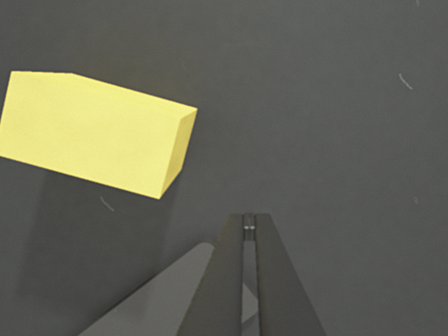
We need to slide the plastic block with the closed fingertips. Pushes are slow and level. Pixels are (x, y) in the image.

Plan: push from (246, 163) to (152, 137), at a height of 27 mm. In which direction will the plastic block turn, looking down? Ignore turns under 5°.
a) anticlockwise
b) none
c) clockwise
b
